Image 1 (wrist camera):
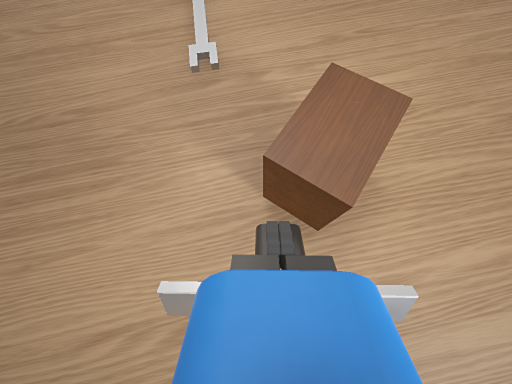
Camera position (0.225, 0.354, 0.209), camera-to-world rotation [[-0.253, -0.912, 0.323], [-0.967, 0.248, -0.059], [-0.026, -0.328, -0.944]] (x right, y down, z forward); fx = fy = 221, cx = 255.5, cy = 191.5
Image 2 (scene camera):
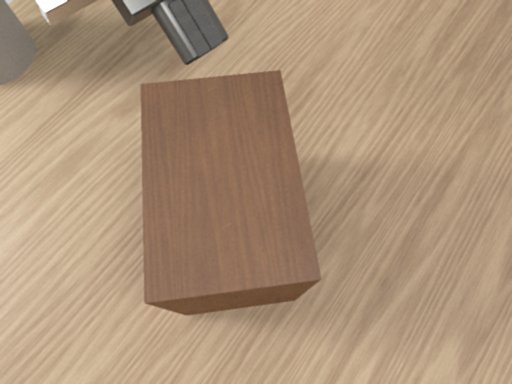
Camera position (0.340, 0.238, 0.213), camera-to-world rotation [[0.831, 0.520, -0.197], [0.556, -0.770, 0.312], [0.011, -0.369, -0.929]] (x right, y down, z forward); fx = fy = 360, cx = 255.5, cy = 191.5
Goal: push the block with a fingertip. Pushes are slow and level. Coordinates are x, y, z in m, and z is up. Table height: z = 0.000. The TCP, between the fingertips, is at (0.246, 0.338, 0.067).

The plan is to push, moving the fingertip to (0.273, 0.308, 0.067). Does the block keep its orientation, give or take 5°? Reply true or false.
true

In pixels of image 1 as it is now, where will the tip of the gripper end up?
(307, 179)

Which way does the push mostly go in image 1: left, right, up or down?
up

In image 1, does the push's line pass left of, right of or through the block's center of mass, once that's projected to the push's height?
Through it

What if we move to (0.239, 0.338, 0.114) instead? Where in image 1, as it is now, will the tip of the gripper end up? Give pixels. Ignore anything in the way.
(289, 224)

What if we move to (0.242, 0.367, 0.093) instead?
(228, 241)

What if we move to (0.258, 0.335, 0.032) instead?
(273, 220)

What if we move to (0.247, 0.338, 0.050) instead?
(275, 231)

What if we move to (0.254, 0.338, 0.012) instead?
(270, 230)

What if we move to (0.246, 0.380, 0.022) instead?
(224, 251)

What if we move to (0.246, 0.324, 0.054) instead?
(295, 226)
